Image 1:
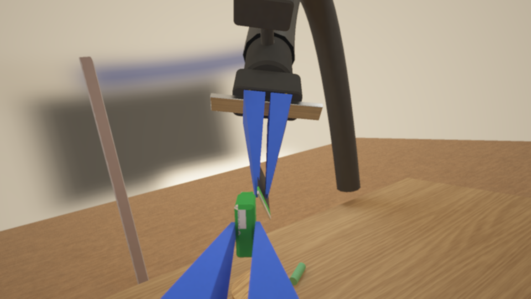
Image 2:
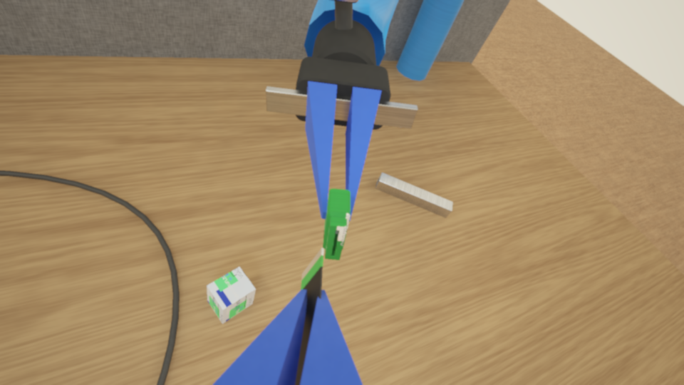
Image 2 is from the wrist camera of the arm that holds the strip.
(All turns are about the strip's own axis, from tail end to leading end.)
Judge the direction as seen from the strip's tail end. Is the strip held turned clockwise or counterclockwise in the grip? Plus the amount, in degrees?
clockwise, 28°
